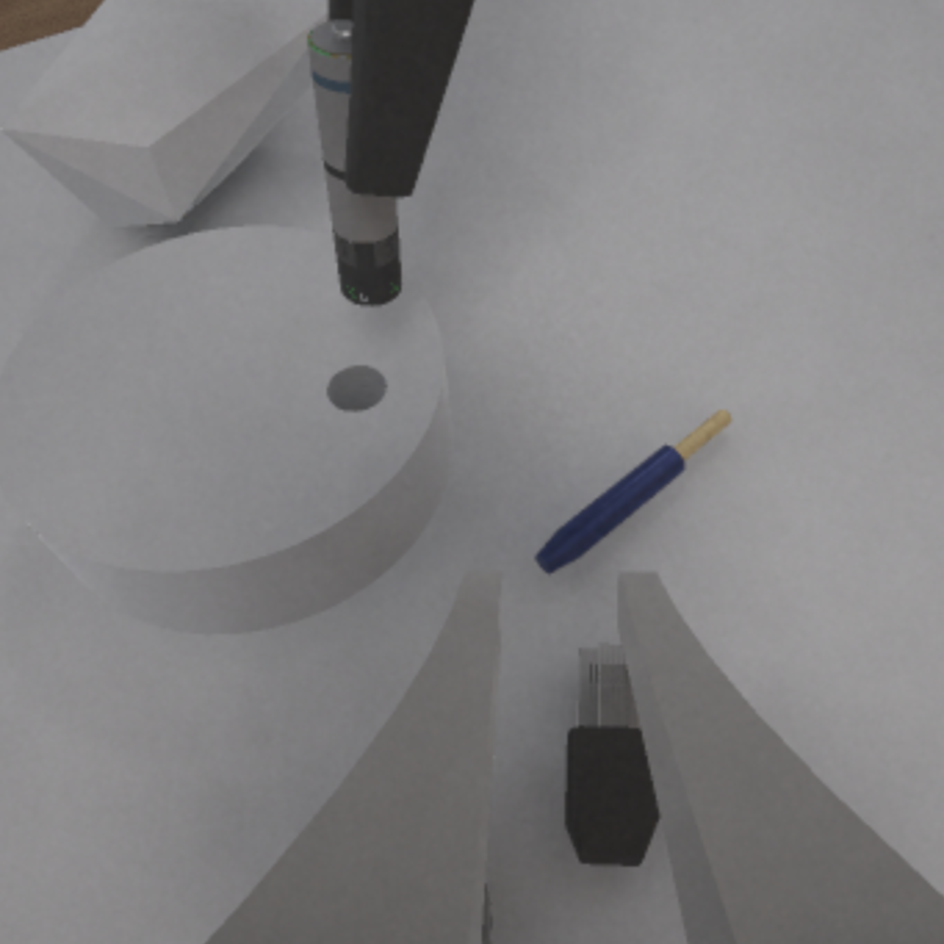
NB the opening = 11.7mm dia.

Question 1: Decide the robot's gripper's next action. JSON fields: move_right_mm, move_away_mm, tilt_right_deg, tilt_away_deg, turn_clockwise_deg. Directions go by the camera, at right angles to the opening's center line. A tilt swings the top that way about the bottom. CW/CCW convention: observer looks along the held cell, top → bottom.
{"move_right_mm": -6.8, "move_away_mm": 0.5, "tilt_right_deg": -5, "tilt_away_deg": -2, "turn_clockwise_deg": 0}
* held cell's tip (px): [371, 287]
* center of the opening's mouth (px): [356, 388]
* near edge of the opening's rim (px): [362, 410]
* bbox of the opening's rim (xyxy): [326, 365, 386, 411]
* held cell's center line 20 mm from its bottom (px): [361, 189]
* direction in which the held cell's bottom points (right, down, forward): [-0.09, 0.63, 0.77]
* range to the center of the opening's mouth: 17.3 cm
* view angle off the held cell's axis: 49°
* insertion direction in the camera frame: [-0.02, 0.58, 0.81]
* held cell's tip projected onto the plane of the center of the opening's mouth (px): [391, 382]
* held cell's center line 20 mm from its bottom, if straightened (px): [351, 193]
